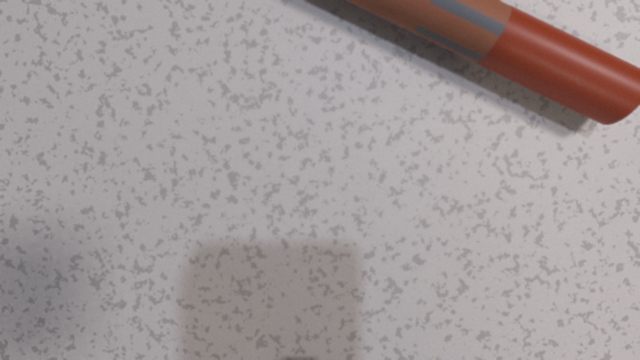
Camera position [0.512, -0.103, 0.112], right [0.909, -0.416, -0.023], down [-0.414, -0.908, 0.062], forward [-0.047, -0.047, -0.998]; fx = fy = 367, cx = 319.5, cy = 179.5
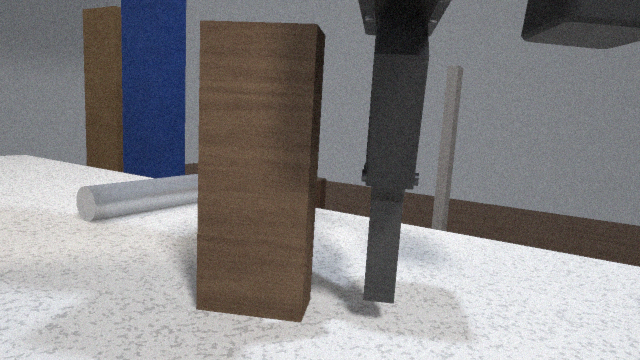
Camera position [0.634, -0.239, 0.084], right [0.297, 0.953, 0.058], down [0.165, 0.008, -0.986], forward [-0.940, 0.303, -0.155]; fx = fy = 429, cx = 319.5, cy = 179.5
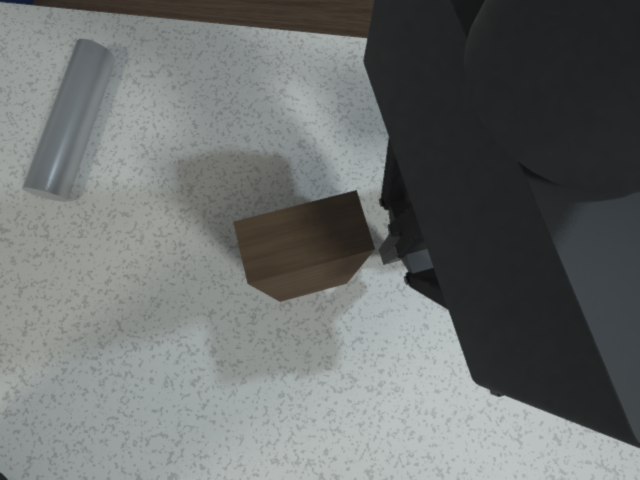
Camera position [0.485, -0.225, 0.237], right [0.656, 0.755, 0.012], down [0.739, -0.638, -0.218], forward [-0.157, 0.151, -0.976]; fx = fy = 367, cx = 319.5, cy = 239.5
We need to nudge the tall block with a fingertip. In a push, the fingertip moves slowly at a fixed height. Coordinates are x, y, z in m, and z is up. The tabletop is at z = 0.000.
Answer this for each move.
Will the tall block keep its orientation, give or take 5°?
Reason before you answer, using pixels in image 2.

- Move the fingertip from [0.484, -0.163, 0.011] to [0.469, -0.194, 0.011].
Center of mass: [260, 173]
Path: [378, 296] to [295, 287]
Looking along the push, its line passes 0.002 m left of the center of mass.
That leaves almost no lever to turn it.
Answer: Yes.
